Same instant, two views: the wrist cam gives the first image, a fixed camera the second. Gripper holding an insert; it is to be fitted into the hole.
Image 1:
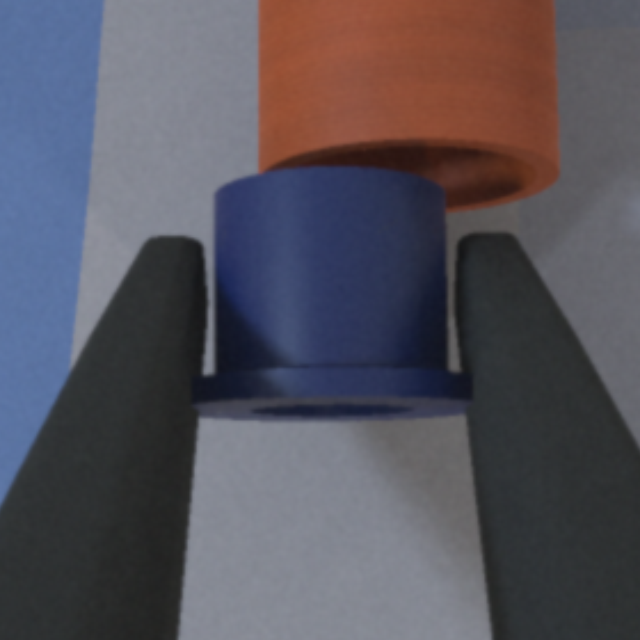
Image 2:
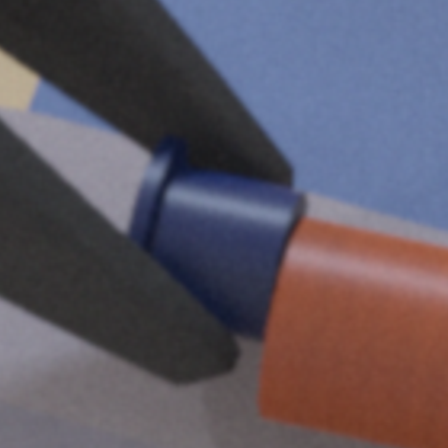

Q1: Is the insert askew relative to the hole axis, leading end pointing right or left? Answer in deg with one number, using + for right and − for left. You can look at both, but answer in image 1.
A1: 0.0
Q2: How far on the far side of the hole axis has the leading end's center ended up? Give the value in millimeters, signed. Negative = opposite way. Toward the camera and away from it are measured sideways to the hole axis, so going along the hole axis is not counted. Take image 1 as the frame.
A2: -0.8
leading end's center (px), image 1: (329, 197)
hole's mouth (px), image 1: (408, 181)
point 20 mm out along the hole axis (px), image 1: (412, 437)
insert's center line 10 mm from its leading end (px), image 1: (331, 325)
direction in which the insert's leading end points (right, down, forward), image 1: [-0.01, -0.99, 0.11]
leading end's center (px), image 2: (288, 268)
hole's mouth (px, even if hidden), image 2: (285, 317)
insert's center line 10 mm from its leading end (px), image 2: (202, 250)
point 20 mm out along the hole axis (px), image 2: (113, 280)
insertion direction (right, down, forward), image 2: [0.98, 0.21, -0.05]
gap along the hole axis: 1.3 mm
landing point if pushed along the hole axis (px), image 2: (299, 270)
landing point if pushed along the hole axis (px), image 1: (329, 180)
